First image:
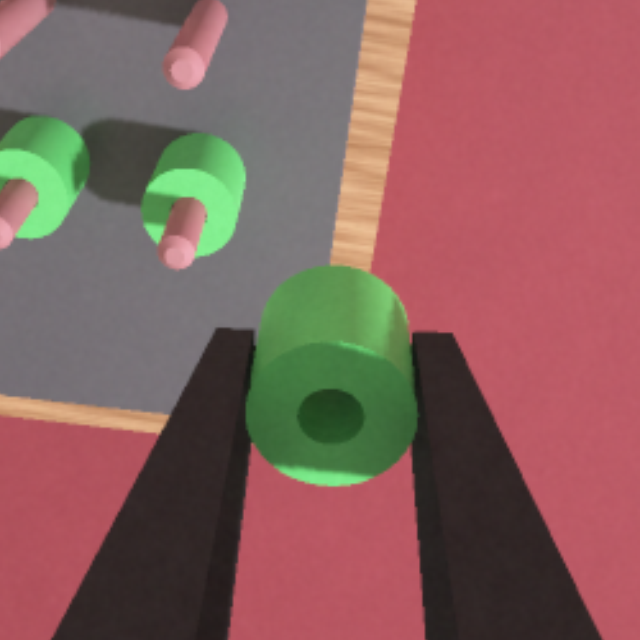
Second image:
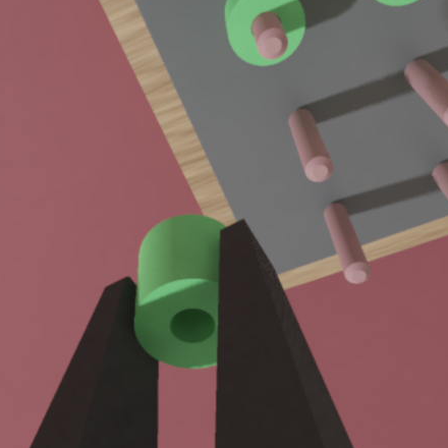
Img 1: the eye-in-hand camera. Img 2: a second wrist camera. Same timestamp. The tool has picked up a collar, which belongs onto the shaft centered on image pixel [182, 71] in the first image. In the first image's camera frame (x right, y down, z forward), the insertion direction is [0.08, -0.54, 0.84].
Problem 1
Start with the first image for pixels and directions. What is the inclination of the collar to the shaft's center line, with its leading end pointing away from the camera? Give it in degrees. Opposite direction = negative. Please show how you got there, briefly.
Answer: If it were straight, the collar would be seen about 31° from end-on
It's seen about 28° from end-on
Its back end leans 31 - 28 = 3° closer to the camera, so its leading end points farther from the camera
Answer: 3
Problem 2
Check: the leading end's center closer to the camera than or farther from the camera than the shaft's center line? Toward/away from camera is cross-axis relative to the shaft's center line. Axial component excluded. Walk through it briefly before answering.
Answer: The first image: leading end at (333, 331), shaft at (182, 71)
The second image: leading end at (189, 257), shaft at (320, 171)
Let g be the gap along the axis, d the offset away from the first image's camera, and s the offset to the right in the first image
s ≈ 27.0 mm
In the first image it looks 17.8 mm out along the axis: 0.32 g + 0.91 d - 0.27 s = 17.8
In the second image it looks 5.5 mm out along the axis: 0.44 g - 0.89 d - 0.11 s = 5.5
Solving: g = 43.8 mm, d = 12.2 mm
Answer: Farther
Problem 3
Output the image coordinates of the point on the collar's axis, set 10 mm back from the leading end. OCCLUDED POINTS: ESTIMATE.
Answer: (332, 374)
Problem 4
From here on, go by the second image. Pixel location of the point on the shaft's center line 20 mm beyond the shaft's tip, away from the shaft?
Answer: (335, 212)
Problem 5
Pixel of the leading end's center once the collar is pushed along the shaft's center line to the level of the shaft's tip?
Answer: (191, 156)
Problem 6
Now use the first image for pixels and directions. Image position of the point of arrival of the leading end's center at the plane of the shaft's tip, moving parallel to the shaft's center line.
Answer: (336, 186)
